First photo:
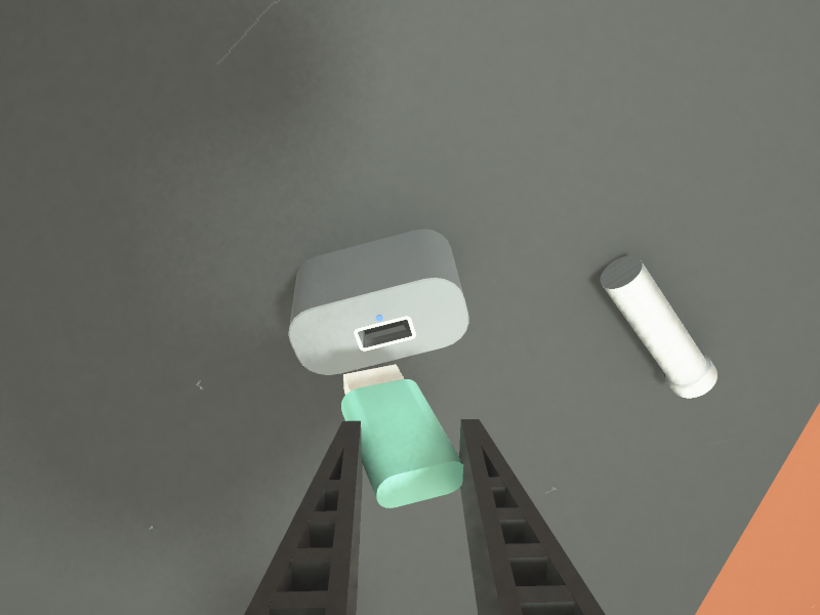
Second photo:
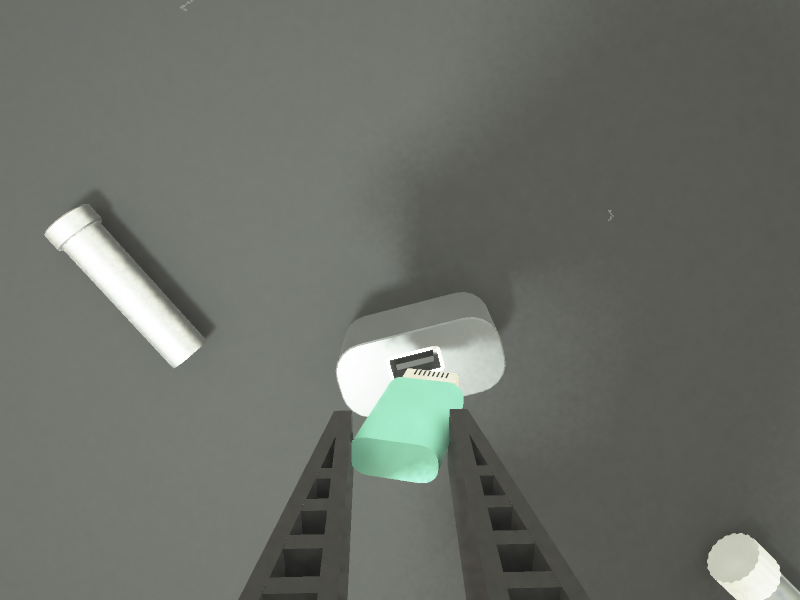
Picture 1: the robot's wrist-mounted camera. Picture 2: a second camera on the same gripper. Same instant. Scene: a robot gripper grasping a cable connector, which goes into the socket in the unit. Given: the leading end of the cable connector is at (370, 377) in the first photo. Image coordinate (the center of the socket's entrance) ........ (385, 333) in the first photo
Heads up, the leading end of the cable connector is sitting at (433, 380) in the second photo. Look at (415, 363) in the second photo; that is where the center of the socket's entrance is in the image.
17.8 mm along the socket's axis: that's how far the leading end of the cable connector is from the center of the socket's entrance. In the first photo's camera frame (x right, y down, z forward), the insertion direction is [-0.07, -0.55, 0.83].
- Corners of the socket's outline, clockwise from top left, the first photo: (357, 331), (407, 318), (412, 335), (363, 348)
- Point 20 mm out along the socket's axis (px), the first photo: (388, 377)
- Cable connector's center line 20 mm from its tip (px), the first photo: (392, 423)
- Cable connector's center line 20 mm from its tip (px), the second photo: (416, 413)
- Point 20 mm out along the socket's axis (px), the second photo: (416, 389)
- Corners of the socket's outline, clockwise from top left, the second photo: (388, 360), (436, 348), (441, 367), (394, 379)
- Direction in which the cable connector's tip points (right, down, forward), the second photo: [0.26, -0.31, 0.91]
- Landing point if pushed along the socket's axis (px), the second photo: (430, 358)
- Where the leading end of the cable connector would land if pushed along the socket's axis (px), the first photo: (368, 339)
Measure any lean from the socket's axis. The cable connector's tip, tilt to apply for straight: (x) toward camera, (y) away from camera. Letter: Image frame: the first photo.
x
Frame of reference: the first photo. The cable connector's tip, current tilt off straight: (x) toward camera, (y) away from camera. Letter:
y
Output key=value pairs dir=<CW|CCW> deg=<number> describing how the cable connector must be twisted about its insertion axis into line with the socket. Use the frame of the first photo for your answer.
dir=CCW deg=15
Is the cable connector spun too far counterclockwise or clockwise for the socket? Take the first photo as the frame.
Clockwise
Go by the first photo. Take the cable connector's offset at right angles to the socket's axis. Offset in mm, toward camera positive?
-2 mm
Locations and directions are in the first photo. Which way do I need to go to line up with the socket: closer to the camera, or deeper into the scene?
Closer to the camera.
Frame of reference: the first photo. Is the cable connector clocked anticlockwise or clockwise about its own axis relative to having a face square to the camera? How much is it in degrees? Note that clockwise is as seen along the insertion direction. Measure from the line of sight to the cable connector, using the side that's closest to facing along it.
19° clockwise
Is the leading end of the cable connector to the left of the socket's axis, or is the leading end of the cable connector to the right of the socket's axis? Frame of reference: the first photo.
Left
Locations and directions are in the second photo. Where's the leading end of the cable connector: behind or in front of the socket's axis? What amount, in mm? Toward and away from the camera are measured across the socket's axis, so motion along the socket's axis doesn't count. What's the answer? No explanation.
1 mm in front
